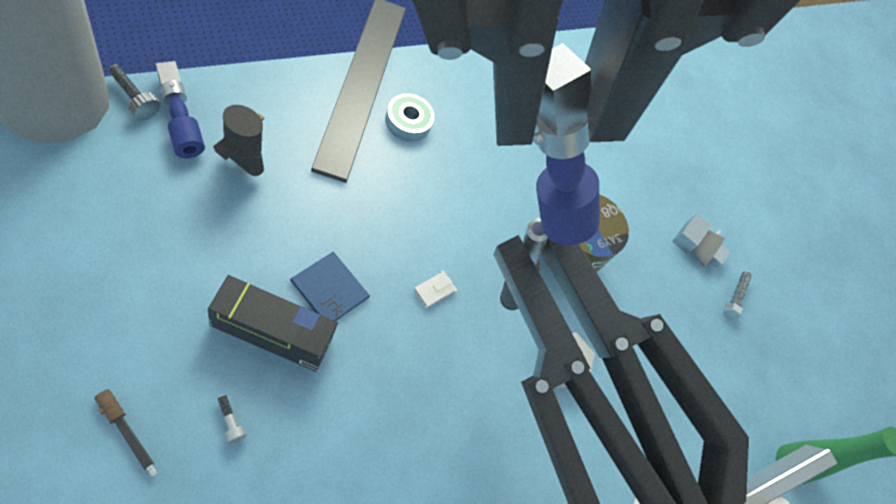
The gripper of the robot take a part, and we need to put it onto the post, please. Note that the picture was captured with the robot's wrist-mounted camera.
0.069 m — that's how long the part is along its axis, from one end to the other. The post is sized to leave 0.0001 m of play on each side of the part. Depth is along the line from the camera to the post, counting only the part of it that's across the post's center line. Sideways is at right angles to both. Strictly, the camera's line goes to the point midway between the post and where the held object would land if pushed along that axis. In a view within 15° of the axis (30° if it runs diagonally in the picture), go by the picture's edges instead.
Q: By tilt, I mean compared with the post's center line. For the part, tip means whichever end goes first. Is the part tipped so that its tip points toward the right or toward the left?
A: Its tip points toward the right.
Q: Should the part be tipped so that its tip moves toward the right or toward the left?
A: Its tip should move toward the left.
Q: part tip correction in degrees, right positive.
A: -17
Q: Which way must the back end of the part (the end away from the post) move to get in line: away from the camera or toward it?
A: Toward it
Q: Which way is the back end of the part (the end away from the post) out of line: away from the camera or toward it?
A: Away from the camera
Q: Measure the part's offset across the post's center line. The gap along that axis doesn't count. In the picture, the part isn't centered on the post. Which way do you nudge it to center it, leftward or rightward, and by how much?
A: Leftward, 8.7 mm
